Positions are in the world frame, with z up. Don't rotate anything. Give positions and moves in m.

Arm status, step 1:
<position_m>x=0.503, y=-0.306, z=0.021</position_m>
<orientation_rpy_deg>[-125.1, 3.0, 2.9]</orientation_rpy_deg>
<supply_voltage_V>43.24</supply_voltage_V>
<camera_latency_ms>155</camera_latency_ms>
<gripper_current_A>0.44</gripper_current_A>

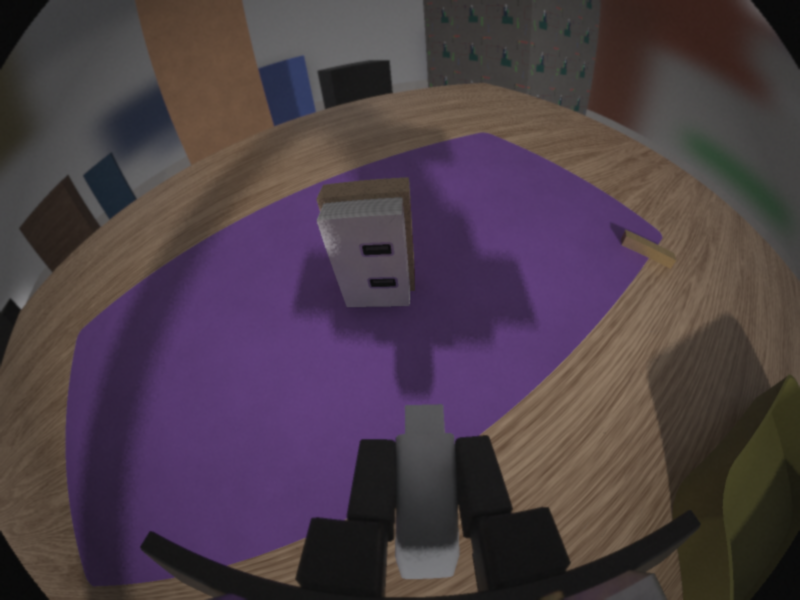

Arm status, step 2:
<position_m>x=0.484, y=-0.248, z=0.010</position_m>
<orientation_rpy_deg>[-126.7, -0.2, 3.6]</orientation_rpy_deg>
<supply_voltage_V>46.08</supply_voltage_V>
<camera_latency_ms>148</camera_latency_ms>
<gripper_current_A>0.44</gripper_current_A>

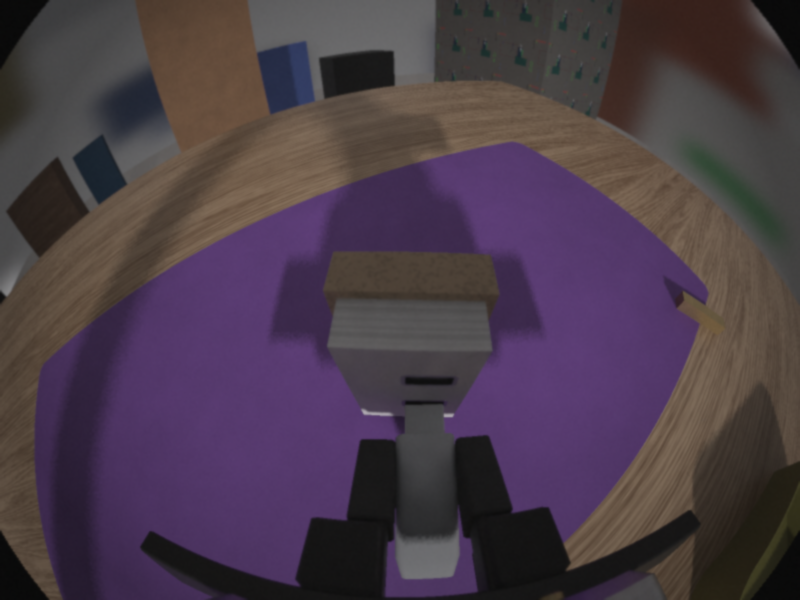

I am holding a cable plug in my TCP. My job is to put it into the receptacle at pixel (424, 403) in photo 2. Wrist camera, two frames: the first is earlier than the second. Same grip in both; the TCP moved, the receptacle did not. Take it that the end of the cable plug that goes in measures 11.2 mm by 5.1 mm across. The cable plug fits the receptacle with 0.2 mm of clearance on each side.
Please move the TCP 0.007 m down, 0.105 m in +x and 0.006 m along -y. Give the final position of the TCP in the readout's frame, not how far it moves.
x=0.589, y=-0.254, z=0.003

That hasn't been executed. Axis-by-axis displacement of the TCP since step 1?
x=-0.019, y=0.058, z=-0.011
